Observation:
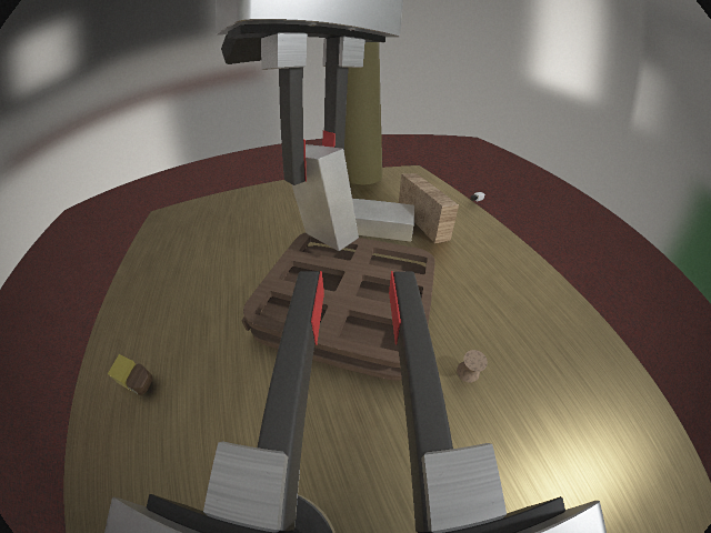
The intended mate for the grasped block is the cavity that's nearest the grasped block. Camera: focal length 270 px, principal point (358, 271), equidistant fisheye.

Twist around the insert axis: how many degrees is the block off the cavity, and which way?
30°, clockwise
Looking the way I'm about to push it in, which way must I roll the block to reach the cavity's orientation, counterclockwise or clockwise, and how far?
Counterclockwise, 30°.
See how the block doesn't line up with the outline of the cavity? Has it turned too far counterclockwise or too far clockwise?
clockwise
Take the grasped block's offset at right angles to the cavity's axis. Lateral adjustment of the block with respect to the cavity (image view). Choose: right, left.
Left
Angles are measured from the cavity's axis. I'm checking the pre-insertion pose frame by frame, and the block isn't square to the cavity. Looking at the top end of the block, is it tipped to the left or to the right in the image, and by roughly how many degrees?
To the left, about 9°
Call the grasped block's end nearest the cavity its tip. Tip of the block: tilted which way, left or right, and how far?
9° to the right
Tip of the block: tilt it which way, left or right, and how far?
9° to the left
